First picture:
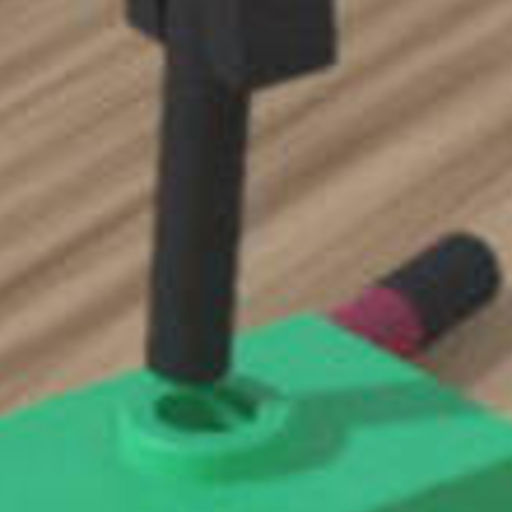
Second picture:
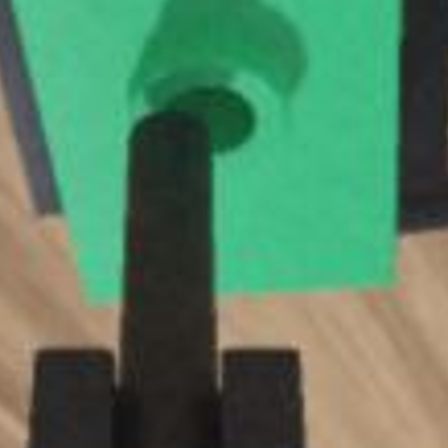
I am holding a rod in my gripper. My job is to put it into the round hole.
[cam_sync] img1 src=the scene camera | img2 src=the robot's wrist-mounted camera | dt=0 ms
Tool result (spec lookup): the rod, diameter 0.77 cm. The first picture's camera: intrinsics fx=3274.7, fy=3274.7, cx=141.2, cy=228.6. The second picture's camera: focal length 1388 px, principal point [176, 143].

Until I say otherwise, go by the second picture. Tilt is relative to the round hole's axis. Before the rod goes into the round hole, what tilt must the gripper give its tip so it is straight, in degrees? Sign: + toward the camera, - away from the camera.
+5°
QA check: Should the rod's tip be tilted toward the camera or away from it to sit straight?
The tip should be tilted 5° toward the camera.
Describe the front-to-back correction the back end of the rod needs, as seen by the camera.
Leaning away from the camera
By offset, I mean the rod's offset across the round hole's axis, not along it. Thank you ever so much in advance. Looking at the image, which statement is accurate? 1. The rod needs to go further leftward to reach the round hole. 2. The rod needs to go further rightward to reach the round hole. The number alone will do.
2
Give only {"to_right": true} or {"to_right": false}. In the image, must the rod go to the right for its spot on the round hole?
{"to_right": true}
